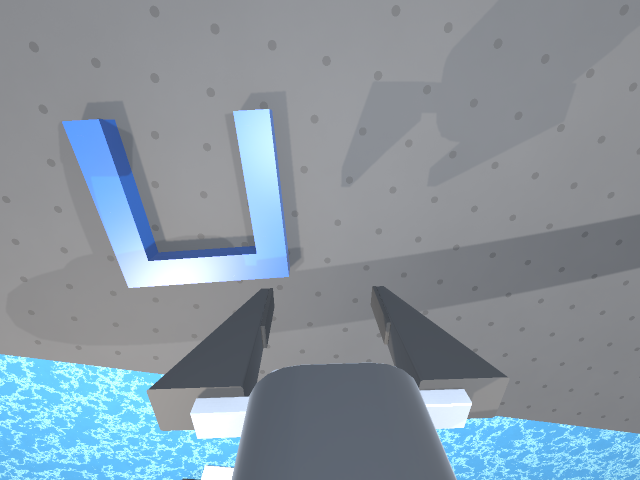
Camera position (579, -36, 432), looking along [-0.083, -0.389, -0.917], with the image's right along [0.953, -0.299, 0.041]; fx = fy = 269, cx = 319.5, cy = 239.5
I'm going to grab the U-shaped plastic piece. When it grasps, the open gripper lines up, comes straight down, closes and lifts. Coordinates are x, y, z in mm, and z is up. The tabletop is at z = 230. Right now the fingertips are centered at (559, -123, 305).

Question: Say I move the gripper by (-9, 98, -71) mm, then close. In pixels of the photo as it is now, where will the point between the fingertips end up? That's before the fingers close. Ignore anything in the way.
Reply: (261, 122)

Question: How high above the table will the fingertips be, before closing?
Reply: 4 mm

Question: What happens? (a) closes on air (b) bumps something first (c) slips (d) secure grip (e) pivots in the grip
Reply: d

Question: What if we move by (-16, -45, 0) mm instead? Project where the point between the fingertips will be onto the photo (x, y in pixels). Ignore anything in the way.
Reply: (320, 359)

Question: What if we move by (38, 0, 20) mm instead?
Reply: (400, 299)
